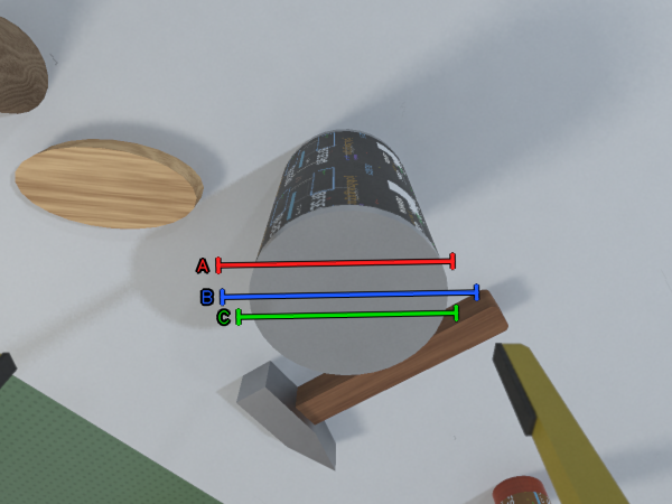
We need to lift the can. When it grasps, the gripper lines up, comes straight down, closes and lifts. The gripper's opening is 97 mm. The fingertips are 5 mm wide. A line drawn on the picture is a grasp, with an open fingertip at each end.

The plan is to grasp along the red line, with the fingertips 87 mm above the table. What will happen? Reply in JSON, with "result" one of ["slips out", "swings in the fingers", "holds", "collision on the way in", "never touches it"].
{"result": "holds"}
